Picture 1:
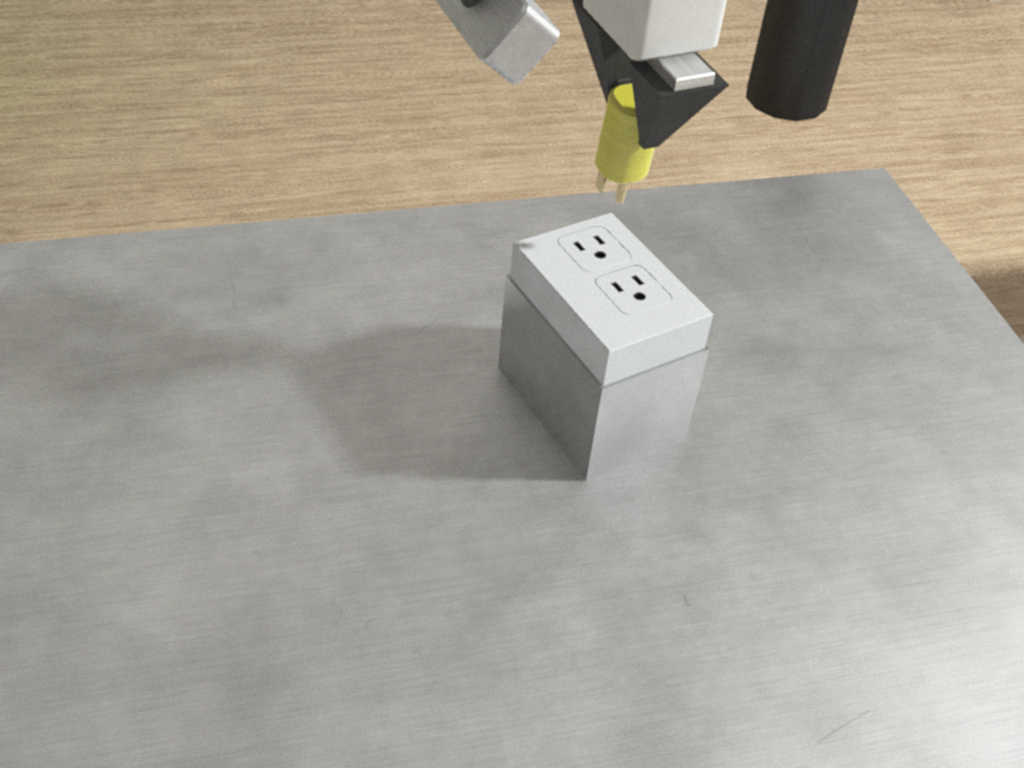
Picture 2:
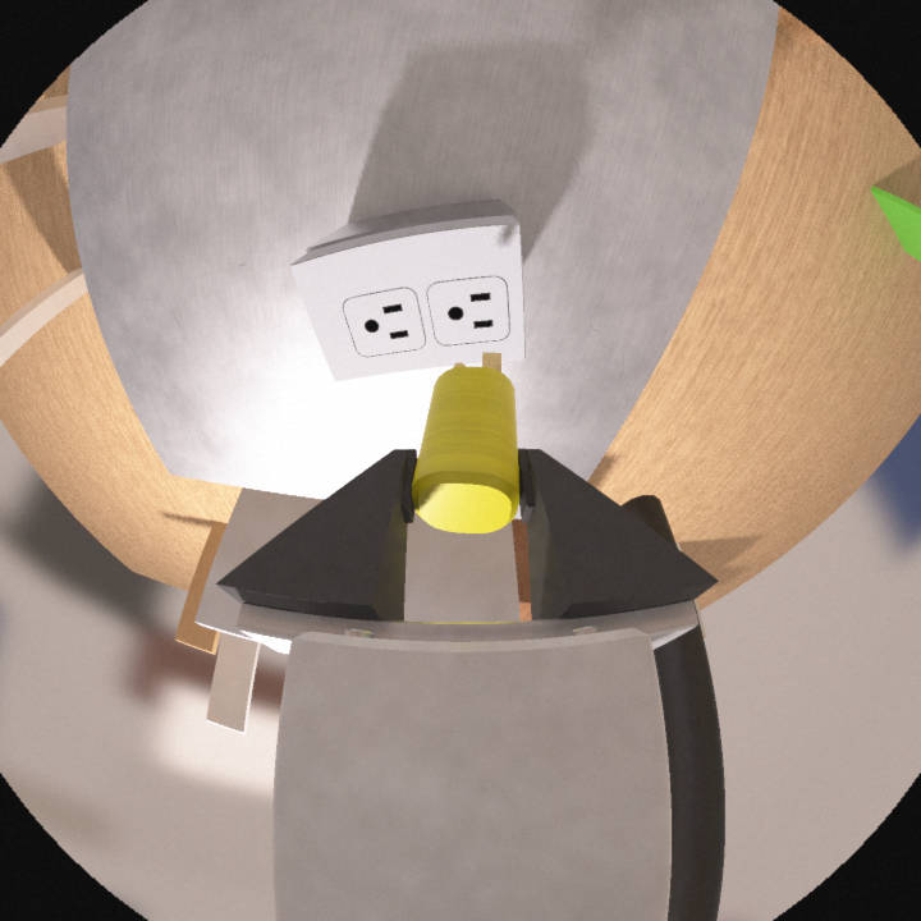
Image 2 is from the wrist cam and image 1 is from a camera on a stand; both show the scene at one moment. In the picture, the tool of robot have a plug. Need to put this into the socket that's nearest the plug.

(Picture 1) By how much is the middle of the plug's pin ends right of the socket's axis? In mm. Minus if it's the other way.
5.9

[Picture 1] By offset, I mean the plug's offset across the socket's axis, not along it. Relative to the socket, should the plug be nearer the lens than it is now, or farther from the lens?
Nearer

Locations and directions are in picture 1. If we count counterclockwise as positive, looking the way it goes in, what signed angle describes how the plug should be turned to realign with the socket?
7°

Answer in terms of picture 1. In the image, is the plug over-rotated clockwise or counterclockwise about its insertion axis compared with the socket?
clockwise

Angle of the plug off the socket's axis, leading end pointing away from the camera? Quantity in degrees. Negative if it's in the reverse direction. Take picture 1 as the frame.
3

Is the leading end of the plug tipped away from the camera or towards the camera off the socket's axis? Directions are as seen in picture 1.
Away

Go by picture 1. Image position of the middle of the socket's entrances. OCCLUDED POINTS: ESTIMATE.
(594, 248)

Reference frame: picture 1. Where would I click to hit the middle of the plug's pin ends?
(614, 194)

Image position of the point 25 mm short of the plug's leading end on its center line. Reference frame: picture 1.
(623, 155)

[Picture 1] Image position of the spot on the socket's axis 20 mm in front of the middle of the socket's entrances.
(598, 218)

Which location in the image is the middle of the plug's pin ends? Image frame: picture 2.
(476, 368)

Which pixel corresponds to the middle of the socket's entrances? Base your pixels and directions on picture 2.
(469, 312)

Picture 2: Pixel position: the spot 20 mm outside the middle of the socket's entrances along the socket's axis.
(471, 332)

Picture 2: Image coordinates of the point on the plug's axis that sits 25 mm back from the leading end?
(472, 414)

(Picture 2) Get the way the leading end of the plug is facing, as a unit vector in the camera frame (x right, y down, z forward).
[0.08, -0.76, 0.65]

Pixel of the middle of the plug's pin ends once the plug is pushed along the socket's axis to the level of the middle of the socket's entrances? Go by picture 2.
(473, 328)

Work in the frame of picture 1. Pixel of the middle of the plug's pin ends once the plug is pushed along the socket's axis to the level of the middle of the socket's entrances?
(606, 243)
